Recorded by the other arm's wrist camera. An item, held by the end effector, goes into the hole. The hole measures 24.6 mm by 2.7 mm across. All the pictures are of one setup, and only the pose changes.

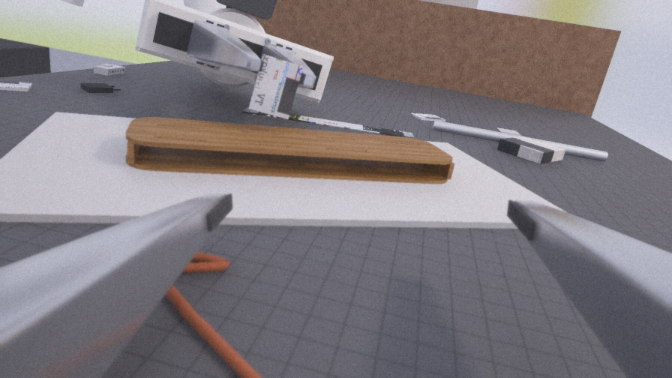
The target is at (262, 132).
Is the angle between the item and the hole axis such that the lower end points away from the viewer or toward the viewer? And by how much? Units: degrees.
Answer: Toward, 5°
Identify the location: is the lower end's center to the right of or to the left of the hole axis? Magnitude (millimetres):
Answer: Right, 2.5 mm
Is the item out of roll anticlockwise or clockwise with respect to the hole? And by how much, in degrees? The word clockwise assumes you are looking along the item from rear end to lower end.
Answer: 0°
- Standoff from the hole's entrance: 11.4 mm

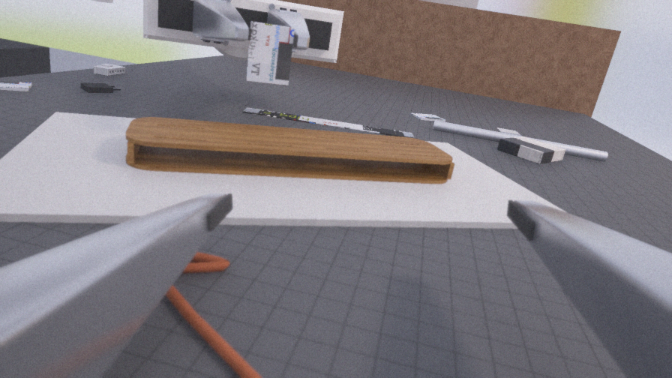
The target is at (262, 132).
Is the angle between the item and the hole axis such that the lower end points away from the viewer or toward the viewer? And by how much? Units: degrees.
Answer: 0°
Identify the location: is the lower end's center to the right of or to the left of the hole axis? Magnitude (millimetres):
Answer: 0.0 mm
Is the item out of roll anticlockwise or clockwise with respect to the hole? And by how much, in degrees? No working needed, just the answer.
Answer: 0°
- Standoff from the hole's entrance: 29.5 mm

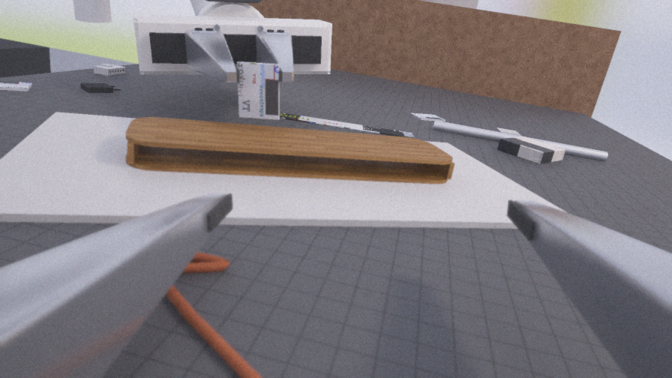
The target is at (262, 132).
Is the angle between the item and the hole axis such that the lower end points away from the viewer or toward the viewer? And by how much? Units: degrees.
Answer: Away, 2°
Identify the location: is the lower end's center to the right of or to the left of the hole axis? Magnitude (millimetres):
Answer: Left, 2.7 mm
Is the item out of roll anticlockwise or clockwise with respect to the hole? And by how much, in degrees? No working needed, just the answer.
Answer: Clockwise, 22°
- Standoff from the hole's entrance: 8.0 mm

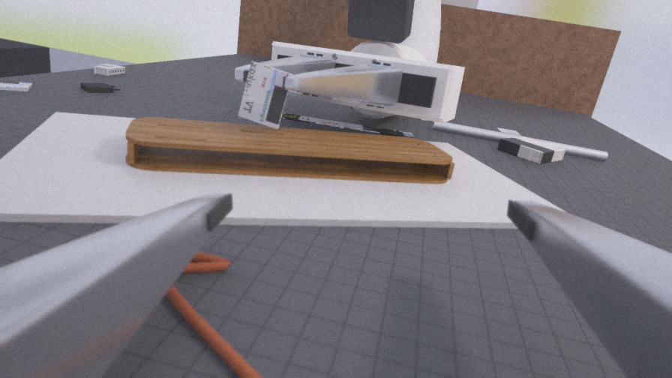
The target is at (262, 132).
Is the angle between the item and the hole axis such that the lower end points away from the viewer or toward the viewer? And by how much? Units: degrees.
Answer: 0°
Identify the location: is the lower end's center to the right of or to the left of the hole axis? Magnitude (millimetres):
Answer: Left, 3.1 mm
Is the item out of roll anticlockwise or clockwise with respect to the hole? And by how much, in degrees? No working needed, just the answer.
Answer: Clockwise, 24°
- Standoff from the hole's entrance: 7.6 mm

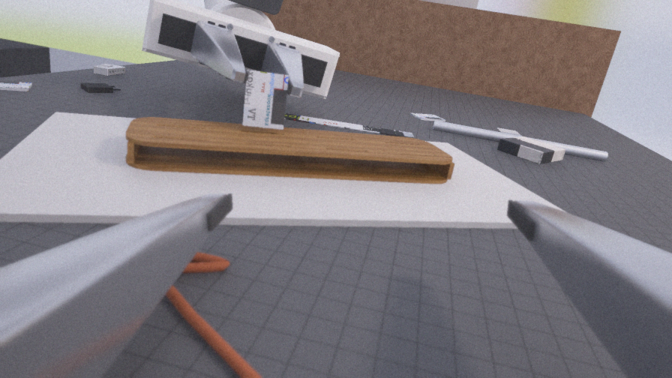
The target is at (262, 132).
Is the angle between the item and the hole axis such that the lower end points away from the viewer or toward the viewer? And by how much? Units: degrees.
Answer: Toward, 10°
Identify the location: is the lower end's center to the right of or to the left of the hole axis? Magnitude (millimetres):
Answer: 0.0 mm
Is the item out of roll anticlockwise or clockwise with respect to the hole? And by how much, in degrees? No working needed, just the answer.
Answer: Clockwise, 1°
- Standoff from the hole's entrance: 3.1 mm

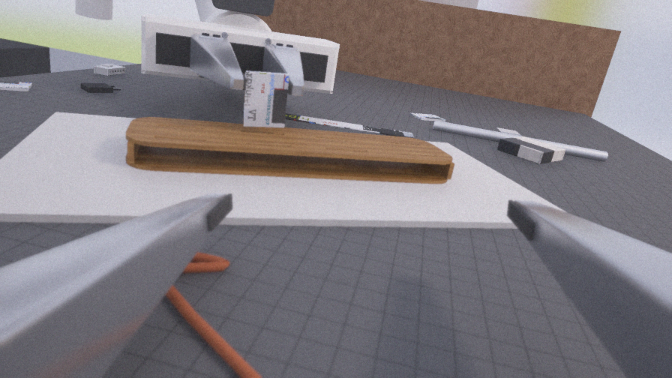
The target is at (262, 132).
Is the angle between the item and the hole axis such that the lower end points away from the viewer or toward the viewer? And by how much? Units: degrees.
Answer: Away, 7°
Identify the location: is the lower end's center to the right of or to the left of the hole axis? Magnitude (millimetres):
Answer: Right, 0.5 mm
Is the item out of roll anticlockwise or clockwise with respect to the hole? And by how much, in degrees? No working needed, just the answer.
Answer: 0°
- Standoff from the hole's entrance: 4.2 mm
